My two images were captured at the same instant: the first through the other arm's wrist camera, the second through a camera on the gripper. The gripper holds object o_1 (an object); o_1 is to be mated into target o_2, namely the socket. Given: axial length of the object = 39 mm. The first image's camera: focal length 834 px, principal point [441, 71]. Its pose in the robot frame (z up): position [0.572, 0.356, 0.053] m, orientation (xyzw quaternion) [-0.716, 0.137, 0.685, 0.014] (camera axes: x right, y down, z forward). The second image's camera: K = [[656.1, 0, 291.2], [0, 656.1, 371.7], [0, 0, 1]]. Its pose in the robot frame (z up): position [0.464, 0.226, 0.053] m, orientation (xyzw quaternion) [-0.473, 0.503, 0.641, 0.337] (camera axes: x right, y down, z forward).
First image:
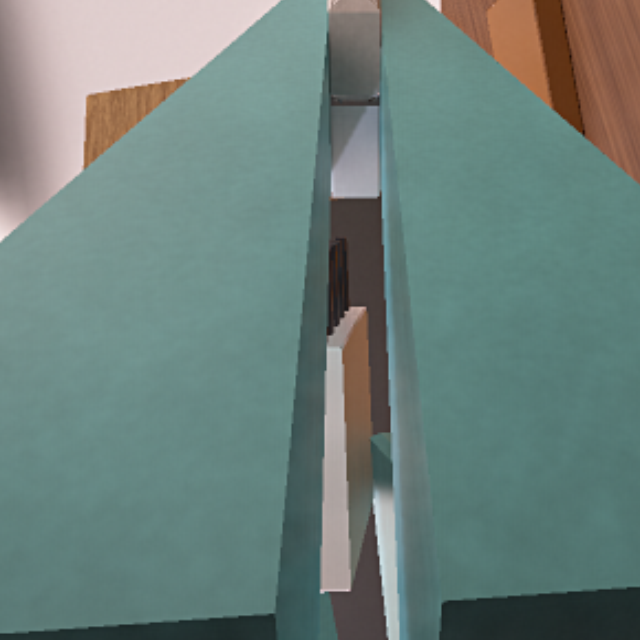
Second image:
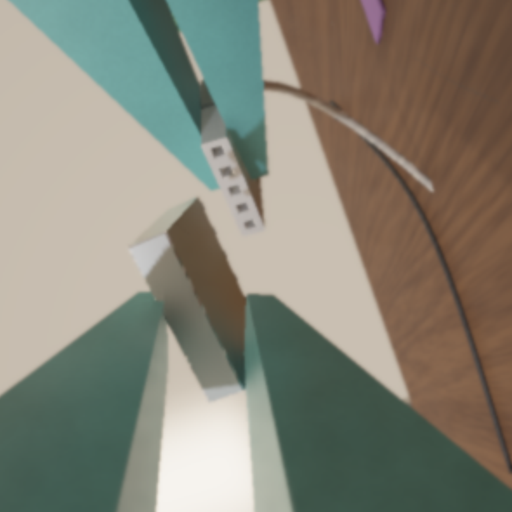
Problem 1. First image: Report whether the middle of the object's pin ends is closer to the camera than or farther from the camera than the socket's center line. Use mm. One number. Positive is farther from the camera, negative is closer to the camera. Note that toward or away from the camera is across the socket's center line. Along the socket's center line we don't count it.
1
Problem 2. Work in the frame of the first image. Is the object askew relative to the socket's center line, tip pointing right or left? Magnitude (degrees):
Left, 1°
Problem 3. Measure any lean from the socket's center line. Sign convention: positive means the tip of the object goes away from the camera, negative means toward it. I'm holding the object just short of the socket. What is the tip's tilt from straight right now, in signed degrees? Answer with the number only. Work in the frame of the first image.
31
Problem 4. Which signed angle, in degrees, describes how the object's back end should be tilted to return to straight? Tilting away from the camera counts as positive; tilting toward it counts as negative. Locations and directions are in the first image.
+31°
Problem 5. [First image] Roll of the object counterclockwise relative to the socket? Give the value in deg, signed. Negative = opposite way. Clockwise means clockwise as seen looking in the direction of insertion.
7
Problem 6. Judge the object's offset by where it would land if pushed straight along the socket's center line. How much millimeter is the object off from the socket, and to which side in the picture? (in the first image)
4 mm to the left
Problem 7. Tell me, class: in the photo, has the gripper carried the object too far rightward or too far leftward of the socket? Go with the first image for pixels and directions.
It has carried it too far leftward.
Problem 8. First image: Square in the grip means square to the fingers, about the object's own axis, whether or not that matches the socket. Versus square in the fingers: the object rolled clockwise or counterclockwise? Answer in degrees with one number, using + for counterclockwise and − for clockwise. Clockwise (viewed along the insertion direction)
26
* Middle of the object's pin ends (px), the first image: [330, 244]
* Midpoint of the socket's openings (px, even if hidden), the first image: [355, 140]
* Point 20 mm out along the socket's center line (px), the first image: [356, 265]
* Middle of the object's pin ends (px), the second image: [222, 254]
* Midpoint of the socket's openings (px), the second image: [235, 190]
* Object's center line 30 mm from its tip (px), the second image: [198, 303]
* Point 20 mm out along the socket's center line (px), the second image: [238, 258]
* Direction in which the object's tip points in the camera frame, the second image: [0.03, -0.42, 0.91]
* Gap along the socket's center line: 17 mm
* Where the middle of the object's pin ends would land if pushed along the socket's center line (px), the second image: [220, 198]
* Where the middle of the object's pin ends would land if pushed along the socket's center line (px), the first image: [327, 137]
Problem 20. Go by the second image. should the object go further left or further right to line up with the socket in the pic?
further right
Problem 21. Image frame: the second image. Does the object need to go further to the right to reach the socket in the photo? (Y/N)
Y
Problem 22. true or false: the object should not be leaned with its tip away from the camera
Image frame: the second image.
true
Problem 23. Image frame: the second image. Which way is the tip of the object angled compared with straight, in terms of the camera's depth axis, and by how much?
Away from the camera, 30°
